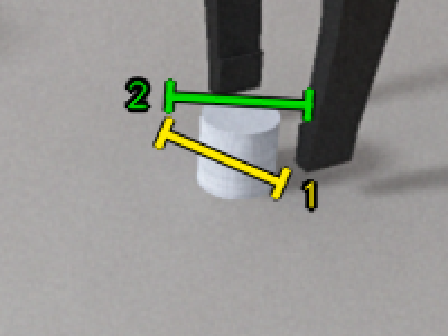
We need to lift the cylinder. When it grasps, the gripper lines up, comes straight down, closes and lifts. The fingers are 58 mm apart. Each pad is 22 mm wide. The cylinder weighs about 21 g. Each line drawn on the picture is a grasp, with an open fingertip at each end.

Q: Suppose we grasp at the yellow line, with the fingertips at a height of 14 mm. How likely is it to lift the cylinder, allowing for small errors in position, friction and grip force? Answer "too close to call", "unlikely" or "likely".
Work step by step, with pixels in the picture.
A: Open fingertips: [163, 133] and [281, 183]
Way in: clear.
The fingers overlap it by 16 mm from their tips.
Width at the pads: 30 mm
Once gripped, the pads press on it head-on.
Weight: about 21 g
Center of mass: [238, 147], 8 mm horizontally from the middle of where it's gripped
The pads can hold that.
Answer: likely
